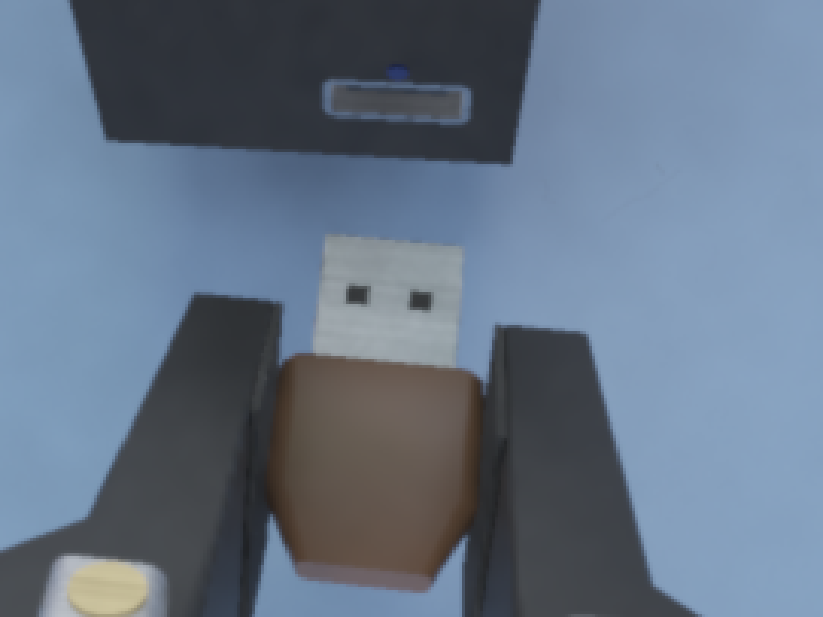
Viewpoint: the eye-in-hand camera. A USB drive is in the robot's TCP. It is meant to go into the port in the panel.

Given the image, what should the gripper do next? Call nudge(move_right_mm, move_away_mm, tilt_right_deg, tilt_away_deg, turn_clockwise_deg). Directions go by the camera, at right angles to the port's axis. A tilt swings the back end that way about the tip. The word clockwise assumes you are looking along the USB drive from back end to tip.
nudge(-0.7, 3.3, 1, 0, -1)

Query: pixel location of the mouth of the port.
[396, 101]

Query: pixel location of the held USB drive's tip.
[393, 250]

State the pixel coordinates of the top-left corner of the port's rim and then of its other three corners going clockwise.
[330, 83], [463, 91], [460, 118], [331, 111]

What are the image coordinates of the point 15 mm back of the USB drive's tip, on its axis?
[378, 410]

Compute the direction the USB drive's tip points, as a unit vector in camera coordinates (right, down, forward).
[0.13, -0.87, 0.47]

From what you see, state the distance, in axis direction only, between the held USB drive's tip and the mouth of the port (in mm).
17.5

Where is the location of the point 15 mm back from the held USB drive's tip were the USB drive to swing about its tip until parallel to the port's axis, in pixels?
[382, 411]

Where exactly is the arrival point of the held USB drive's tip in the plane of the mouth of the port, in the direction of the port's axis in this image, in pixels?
[405, 82]
